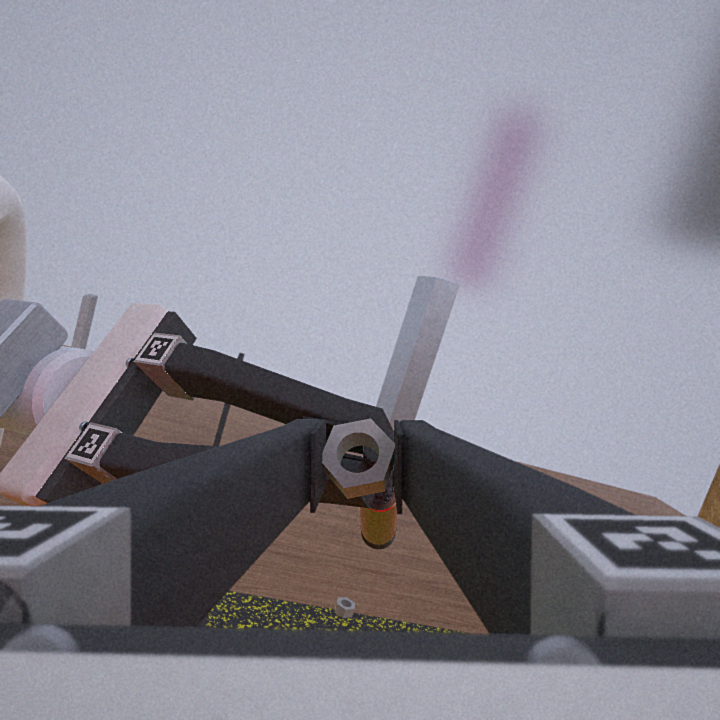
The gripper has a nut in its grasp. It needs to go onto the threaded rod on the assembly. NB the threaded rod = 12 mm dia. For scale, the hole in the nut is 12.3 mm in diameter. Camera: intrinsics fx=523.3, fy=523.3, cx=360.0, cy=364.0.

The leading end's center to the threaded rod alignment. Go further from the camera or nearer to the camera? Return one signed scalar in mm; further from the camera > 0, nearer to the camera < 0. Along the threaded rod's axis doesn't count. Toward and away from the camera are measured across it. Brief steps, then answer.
Leading end at (360, 464), threaded rod at (380, 446)
Gap along the axis ≈ 9.8 mm
Pushed straight on, it lands at (361, 476)
Its miss has a component of 29.4 px nearer to the camera
Scale that way ≈ 2.9 px/mm
Offset = 29.4 / 2.9 = 10.1 mm
So: 10.1
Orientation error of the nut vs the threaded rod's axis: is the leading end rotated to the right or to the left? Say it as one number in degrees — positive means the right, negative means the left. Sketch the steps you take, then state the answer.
Leading end at (360, 464)
10 mm back along its center line: (357, 452)
If it were straight, that would be at (359, 451)
The difference has a component of 2.0 px to the left
At about 3.49 px/mm, that's 2.0 / 3.49 = 0.6 mm
Its tail end leans asin(0.6 / 10) = 3° that way, so its leading end points to the right
So: 3
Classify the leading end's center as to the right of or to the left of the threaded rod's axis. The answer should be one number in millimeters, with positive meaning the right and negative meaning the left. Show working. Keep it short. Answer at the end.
Leading end at (360, 464), threaded rod at (380, 446)
Gap along the axis ≈ 9.8 mm
Pushed straight on, it lands at (361, 476)
Its miss has a component of 19.5 px to the left
Scale that way ≈ 3.09 px/mm
Offset = 19.5 / 3.09 = 6.3 mm
So: -6.3
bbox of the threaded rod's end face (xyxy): [362, 431, 397, 463]
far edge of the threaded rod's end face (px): (379, 431)
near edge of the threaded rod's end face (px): (380, 463)
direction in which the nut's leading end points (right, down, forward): [0.08, 0.51, 0.85]
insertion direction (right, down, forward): [0.02, 0.55, 0.84]
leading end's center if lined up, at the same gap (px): (380, 433)
